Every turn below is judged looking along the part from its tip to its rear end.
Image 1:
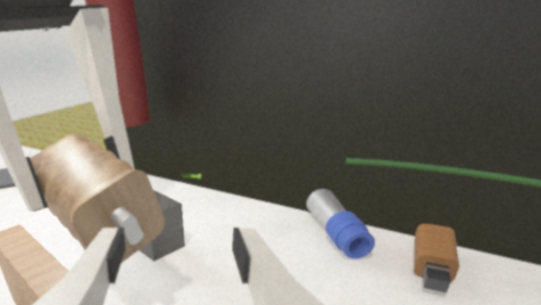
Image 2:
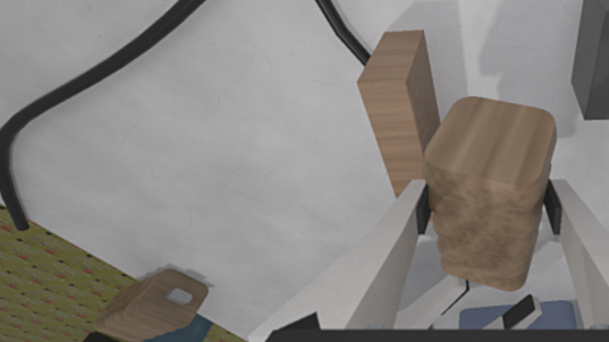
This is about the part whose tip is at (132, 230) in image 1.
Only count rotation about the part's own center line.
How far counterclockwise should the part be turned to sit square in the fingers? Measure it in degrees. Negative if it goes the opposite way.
-17
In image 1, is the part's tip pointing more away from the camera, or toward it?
toward
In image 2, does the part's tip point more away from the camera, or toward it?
away
